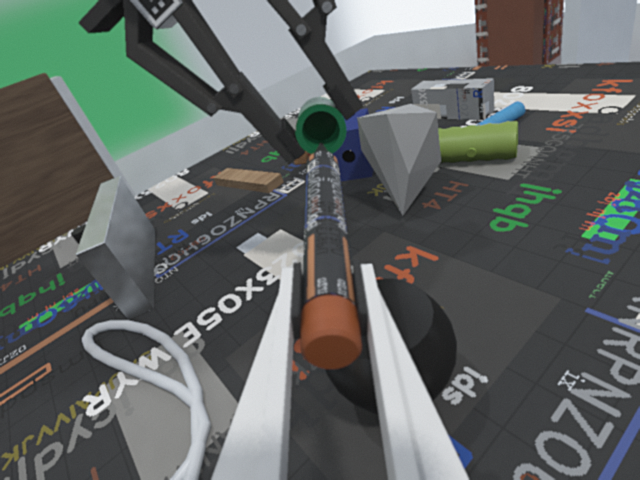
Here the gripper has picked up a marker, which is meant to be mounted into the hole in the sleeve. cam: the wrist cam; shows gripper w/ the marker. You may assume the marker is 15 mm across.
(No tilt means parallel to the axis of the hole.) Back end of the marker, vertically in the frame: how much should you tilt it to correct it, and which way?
11°, up
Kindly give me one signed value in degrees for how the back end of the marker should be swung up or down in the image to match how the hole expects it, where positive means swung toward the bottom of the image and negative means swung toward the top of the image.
-11°
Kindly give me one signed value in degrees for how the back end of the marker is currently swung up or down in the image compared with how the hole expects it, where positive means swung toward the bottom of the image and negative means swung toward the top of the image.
+11°
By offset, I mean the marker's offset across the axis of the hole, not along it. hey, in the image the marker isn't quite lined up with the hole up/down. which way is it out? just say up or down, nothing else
down
